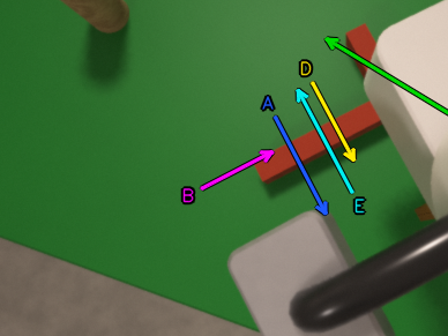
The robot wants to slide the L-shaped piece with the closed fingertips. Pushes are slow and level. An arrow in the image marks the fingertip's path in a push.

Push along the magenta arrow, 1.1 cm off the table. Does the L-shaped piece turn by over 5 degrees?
No.
